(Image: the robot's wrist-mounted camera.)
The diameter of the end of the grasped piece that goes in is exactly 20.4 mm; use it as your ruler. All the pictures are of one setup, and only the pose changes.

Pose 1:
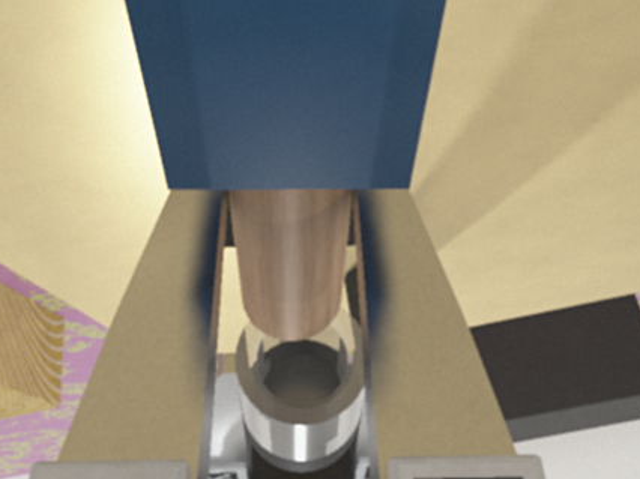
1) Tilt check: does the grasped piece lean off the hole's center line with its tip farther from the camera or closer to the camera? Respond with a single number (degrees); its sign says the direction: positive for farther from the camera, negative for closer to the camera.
0
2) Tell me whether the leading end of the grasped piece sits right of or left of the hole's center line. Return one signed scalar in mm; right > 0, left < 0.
-2
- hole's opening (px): (302, 356)
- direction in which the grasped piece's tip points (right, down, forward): [-0.02, 0.67, 0.75]

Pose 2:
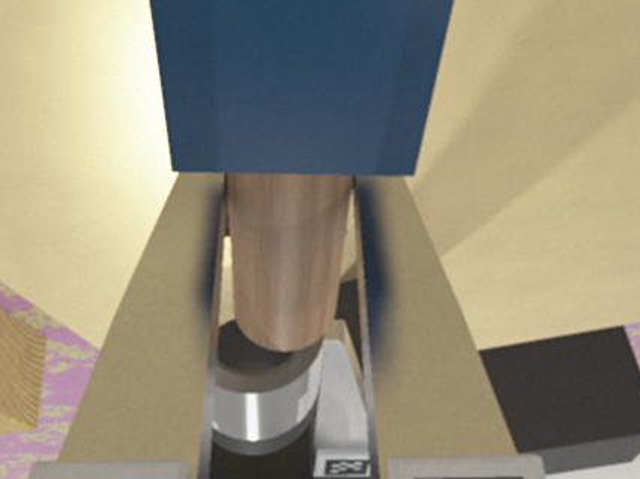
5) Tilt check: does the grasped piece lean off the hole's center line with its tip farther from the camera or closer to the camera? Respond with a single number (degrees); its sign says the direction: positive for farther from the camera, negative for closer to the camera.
-2
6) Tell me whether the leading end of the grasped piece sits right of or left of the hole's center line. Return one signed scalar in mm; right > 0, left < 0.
6
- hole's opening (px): (253, 322)
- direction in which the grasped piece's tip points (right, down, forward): [-0.05, 0.71, 0.70]

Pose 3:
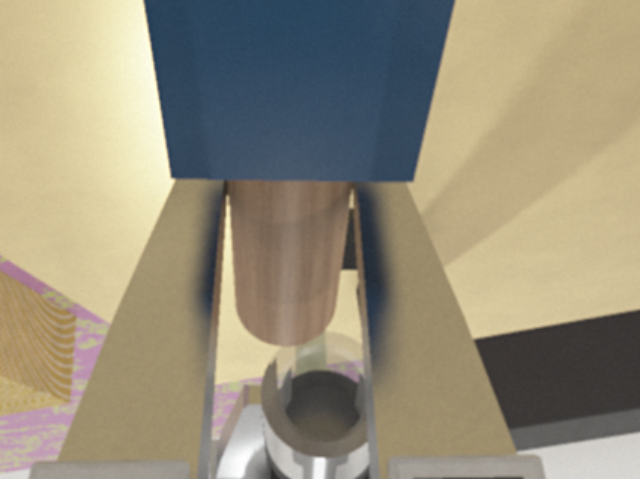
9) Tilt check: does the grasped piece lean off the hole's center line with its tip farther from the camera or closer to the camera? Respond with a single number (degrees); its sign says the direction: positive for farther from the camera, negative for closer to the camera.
-2
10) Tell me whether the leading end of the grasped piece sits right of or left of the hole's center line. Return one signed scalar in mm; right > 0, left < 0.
-9
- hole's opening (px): (324, 390)
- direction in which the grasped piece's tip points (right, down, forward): [-0.04, 0.69, 0.72]

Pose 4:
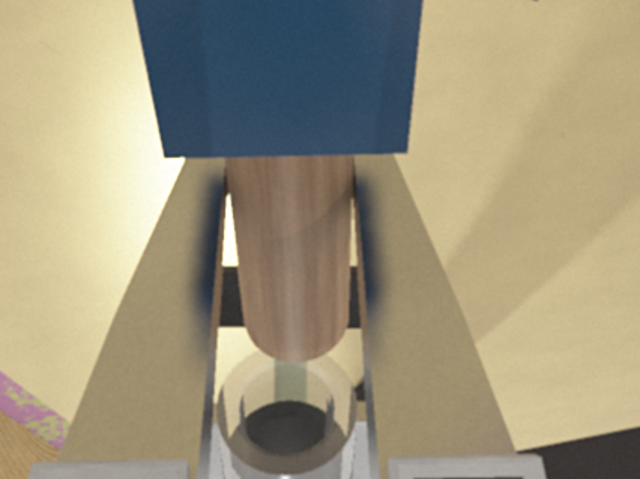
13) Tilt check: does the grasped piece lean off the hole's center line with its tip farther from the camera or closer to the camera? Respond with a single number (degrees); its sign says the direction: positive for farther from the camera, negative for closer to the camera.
2
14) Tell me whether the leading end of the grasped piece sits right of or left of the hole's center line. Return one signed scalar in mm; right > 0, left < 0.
2
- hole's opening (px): (286, 404)
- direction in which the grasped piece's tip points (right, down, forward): [0.01, 0.77, 0.64]

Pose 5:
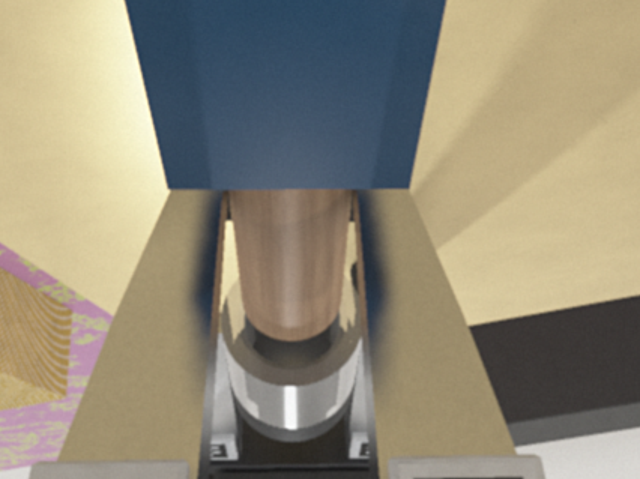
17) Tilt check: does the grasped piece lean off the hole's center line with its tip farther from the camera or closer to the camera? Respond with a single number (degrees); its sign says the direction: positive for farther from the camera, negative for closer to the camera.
0
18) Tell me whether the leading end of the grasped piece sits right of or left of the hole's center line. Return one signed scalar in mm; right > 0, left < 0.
0
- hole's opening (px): (292, 316)
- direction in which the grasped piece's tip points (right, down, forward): [-0.02, 0.67, 0.75]

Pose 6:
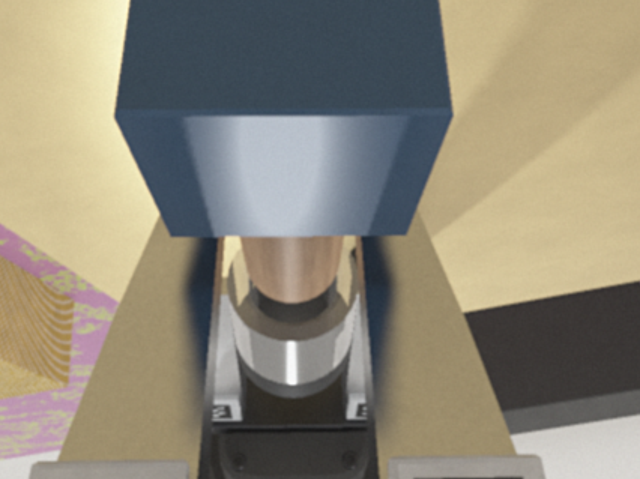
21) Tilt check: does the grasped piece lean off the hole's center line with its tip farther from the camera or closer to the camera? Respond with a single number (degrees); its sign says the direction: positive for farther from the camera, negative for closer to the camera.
13
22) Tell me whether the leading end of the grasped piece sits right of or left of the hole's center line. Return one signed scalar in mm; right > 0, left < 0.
0
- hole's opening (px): (292, 278)
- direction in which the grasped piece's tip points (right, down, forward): [-0.02, 0.48, 0.88]

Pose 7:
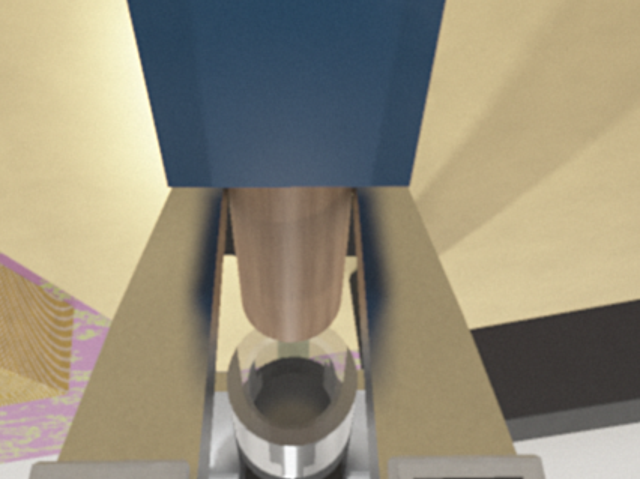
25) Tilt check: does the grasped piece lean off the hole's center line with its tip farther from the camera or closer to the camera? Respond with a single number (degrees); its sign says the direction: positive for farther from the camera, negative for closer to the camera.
-1
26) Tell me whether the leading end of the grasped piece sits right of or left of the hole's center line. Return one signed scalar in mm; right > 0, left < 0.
0
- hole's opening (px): (292, 377)
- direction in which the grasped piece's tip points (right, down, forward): [-0.02, 0.67, 0.74]
